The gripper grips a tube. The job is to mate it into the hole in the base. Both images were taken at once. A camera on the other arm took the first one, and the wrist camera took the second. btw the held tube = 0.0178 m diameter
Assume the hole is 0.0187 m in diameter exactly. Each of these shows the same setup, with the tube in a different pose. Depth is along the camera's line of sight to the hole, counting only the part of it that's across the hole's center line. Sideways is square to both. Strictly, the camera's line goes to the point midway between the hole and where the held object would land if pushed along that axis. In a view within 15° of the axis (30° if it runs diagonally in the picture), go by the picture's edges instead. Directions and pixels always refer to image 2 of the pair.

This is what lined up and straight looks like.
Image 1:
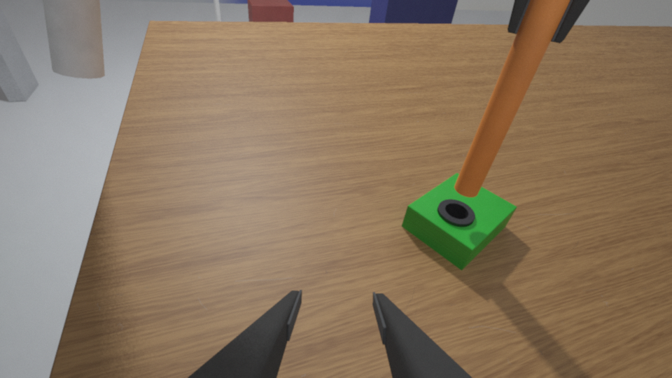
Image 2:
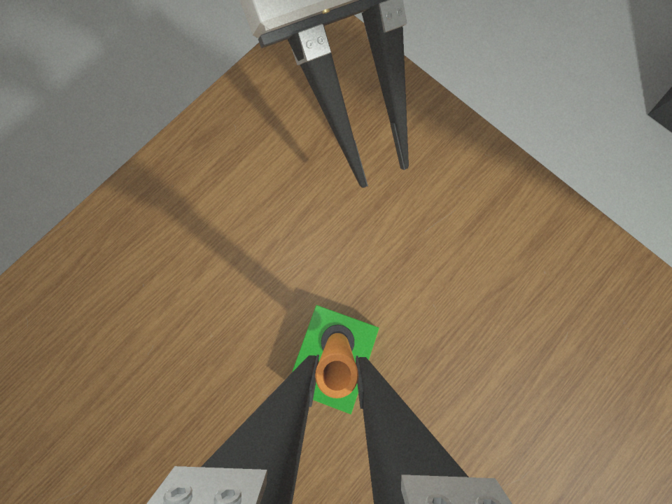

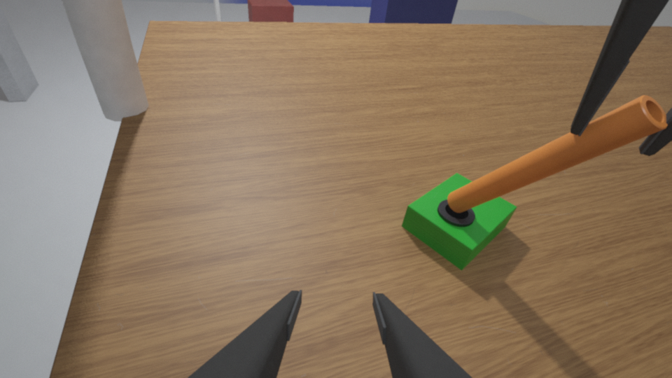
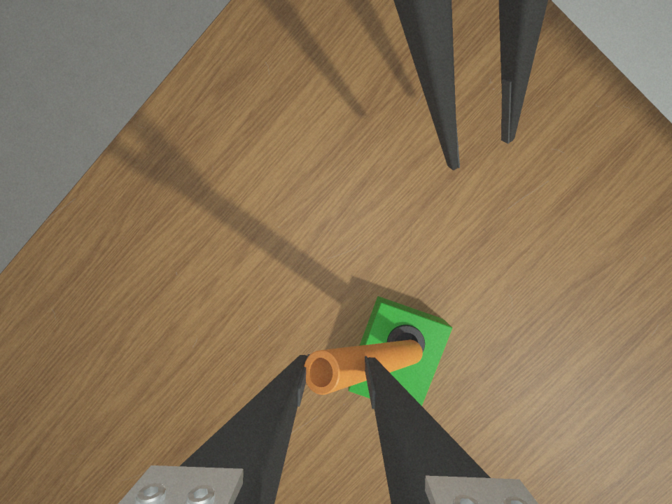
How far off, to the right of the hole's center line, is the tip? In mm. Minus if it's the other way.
+0.3

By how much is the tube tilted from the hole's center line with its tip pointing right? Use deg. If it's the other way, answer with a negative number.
+16

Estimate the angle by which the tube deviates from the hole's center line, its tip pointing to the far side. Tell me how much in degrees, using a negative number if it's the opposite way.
+28

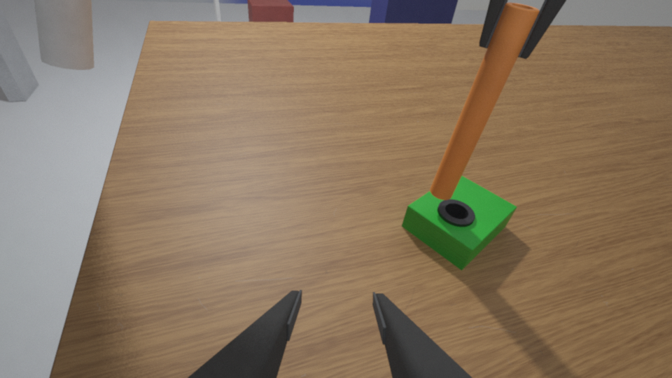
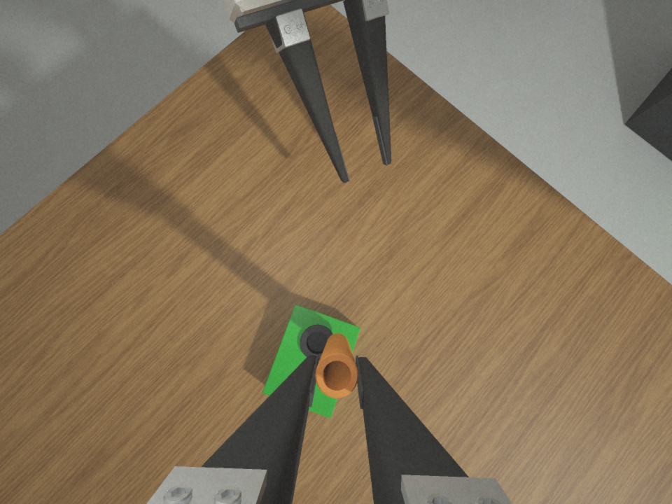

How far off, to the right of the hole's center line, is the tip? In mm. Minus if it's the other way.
+16.6

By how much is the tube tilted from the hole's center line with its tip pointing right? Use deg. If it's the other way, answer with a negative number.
+2

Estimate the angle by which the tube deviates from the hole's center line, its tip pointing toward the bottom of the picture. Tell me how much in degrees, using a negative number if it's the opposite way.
-1

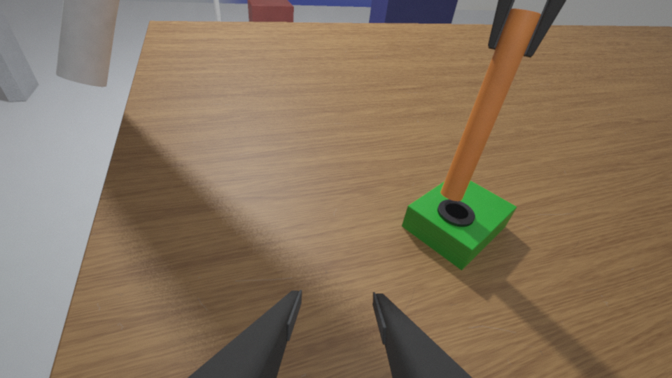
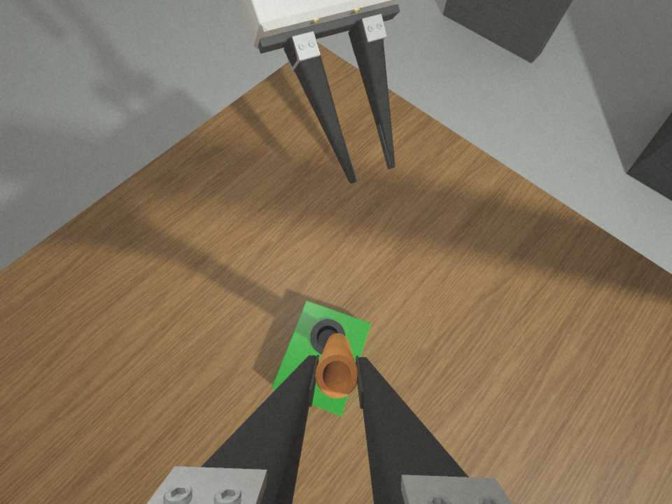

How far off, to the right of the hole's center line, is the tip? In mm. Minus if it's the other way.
+8.3

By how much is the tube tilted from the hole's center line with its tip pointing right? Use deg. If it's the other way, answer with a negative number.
0

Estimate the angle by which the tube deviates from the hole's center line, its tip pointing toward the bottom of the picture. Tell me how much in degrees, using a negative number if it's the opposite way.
-12

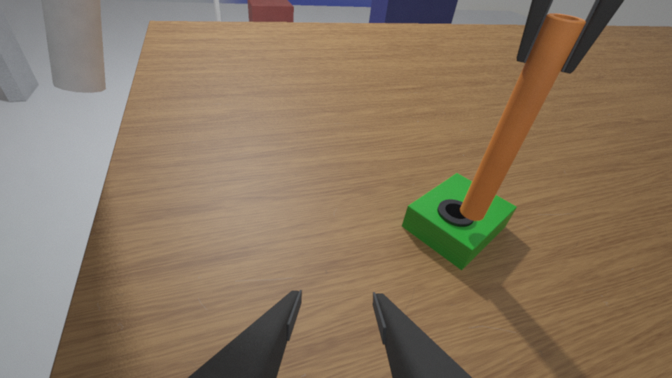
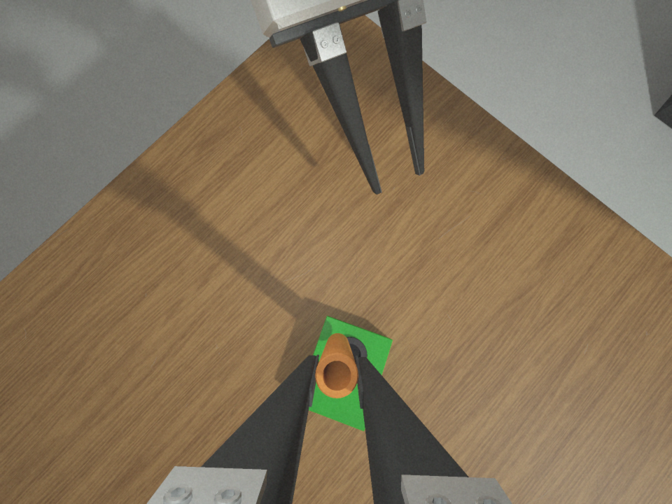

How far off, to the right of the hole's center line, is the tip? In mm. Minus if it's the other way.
-10.0

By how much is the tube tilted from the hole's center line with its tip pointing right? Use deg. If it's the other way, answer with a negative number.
0

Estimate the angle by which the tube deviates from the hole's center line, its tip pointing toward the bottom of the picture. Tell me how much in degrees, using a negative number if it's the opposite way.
0

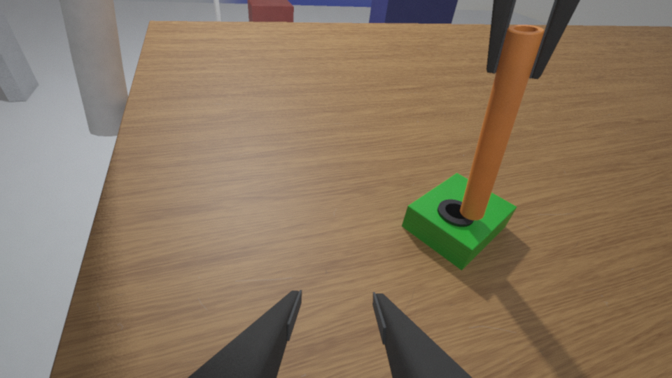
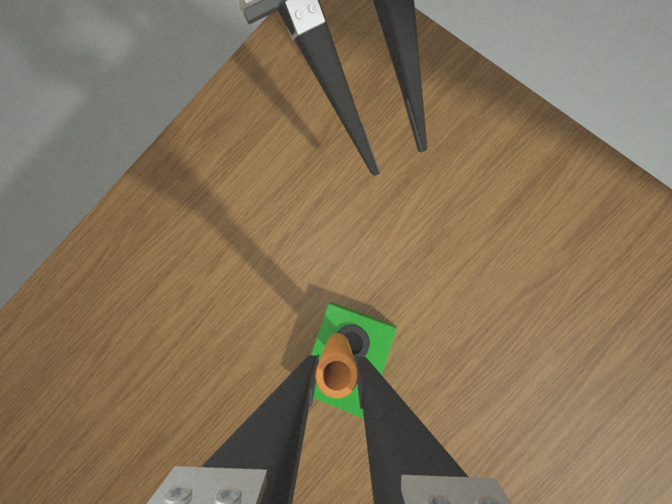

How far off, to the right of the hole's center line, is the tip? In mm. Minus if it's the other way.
-10.8

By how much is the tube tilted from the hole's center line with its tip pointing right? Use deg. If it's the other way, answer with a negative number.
-7

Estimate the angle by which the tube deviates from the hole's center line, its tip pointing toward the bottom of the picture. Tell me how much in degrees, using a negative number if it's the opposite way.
+4
